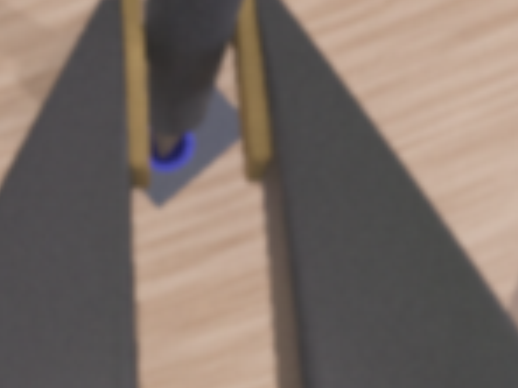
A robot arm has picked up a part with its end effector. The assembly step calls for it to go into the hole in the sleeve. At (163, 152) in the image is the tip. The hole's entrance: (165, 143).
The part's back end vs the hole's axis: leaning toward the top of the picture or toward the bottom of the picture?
up
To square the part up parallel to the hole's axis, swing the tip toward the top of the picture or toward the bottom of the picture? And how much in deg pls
up, 23 degrees
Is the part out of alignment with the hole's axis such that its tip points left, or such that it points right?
left
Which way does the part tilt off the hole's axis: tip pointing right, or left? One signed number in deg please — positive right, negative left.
-3
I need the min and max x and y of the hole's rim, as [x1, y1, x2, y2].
[144, 122, 186, 164]
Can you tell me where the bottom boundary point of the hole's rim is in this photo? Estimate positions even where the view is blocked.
(165, 164)
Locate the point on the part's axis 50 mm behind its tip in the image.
(179, 69)
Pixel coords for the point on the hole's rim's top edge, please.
(165, 122)
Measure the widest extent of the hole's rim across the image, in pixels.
43 px
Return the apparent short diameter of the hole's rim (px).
42 px
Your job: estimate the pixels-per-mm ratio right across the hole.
4.8
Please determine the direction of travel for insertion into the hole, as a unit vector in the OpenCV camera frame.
[0.05, -0.01, 1.00]
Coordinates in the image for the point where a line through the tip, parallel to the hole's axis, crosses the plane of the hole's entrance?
(163, 147)
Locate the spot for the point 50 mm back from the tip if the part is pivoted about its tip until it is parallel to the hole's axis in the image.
(163, 203)
